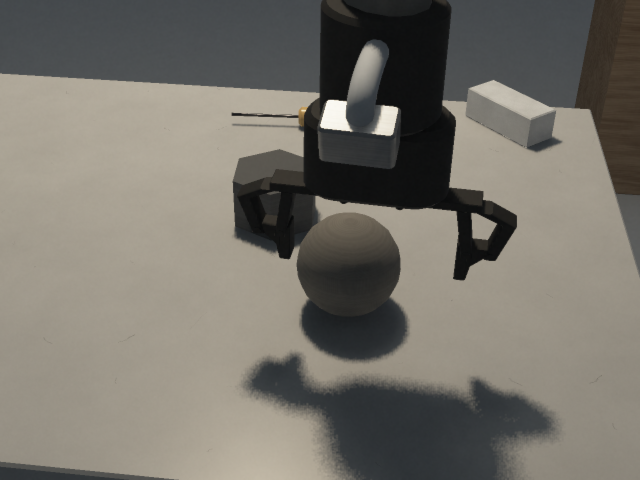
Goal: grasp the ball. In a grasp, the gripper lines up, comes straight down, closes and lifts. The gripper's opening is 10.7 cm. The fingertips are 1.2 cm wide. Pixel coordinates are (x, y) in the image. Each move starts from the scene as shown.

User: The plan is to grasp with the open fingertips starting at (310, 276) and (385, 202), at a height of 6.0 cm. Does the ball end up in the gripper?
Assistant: No

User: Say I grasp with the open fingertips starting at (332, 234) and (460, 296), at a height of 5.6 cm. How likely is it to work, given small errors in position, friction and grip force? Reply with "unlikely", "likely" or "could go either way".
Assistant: unlikely
